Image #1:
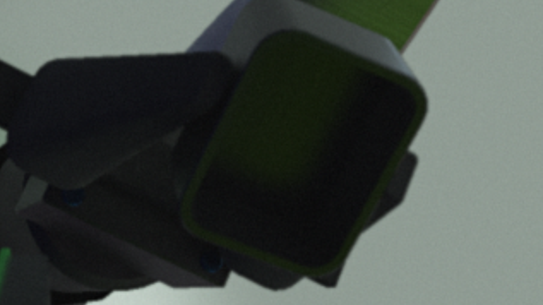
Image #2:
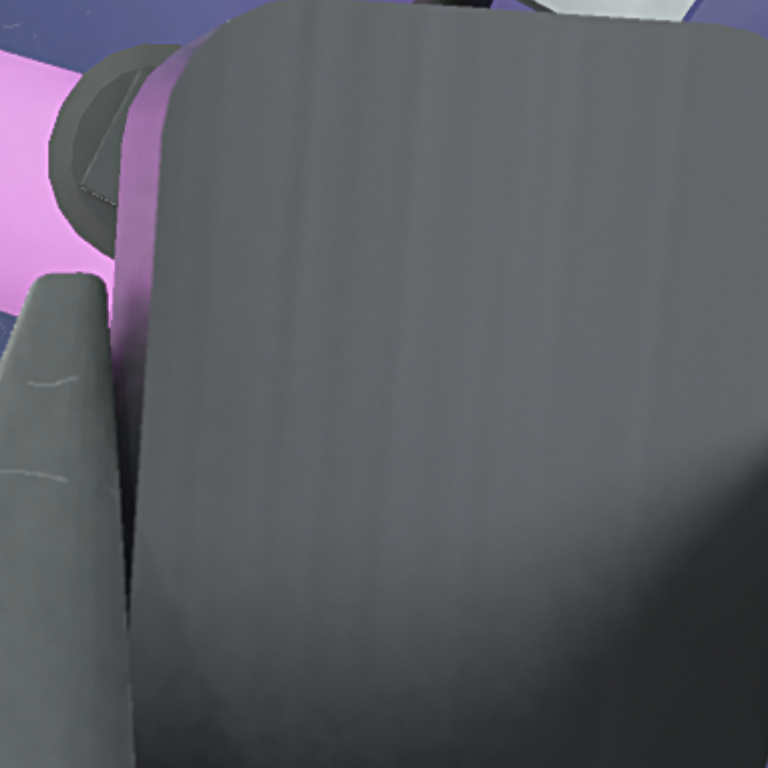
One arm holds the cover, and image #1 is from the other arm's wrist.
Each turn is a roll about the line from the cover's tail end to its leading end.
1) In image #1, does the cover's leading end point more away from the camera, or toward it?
Toward
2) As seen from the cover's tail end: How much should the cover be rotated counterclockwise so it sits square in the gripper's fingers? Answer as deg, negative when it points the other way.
5
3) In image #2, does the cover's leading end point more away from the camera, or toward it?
Away
